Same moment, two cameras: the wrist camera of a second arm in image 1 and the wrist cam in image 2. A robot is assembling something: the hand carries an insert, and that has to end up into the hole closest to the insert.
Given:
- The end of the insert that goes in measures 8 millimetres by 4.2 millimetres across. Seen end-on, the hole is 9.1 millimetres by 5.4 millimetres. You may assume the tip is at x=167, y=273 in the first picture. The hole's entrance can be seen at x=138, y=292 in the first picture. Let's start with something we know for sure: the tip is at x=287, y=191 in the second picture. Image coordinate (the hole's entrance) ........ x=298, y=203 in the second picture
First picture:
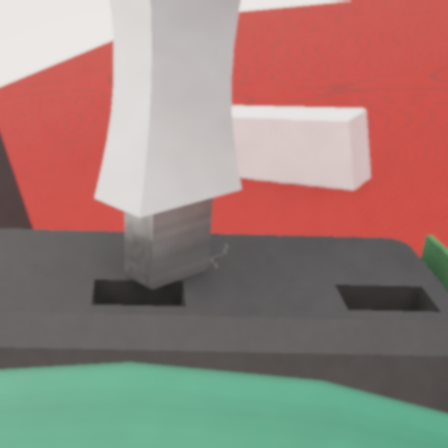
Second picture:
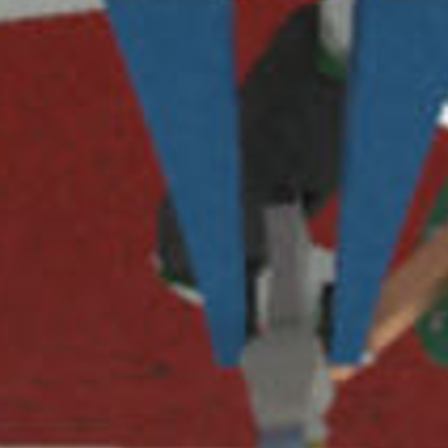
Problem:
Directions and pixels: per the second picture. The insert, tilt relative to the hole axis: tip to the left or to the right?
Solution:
right
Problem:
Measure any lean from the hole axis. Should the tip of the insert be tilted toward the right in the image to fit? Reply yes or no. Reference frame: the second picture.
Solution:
no
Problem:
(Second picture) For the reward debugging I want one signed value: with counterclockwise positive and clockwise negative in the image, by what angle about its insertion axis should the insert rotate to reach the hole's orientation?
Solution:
-40°
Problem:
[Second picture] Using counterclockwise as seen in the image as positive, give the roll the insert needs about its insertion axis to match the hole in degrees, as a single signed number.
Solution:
-40
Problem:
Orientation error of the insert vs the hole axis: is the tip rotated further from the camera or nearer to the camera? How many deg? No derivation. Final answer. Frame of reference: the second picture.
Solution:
0°
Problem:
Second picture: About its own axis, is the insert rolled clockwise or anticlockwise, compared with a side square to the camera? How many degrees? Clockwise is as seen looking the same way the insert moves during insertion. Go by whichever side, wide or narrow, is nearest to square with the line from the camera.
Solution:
Hard to tell from this view: somewhere between 23° clockwise and 17° anticlockwise. A closer look or another angle would help.
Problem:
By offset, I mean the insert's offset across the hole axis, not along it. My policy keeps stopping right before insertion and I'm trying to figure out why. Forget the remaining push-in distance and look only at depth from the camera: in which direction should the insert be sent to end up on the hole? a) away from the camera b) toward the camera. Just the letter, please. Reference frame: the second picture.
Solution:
a
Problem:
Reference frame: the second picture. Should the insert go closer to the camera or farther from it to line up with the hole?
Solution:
Farther
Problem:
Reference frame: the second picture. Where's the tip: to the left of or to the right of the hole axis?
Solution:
left
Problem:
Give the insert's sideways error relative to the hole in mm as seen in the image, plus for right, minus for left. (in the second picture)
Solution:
-1.9 mm
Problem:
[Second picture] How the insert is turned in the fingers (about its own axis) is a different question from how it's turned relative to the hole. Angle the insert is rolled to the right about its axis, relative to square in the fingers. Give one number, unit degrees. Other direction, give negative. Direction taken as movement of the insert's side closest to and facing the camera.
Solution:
-12
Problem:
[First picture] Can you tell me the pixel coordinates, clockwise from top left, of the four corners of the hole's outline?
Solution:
x=94, y=279, x=182, y=281, x=185, y=306, x=91, y=304
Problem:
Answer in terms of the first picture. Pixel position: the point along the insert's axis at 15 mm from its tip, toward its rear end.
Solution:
x=172, y=129
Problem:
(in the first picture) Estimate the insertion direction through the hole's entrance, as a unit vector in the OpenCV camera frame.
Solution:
[-0.03, 0.86, 0.50]
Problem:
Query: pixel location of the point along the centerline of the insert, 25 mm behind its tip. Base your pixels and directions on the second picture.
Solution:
x=288, y=298
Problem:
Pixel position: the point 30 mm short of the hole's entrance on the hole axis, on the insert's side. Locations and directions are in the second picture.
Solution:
x=305, y=333
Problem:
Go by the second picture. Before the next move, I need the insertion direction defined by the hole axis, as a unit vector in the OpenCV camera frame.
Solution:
[-0.03, -0.86, 0.50]
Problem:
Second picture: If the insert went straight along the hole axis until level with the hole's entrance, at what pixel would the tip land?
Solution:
x=287, y=190
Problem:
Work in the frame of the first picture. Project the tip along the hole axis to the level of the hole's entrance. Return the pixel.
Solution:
x=166, y=275
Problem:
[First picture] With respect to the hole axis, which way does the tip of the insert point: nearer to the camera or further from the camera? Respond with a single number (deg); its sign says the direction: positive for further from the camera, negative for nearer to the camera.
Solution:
-2
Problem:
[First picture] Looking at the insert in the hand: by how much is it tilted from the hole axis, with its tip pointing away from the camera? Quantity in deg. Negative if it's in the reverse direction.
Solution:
-2
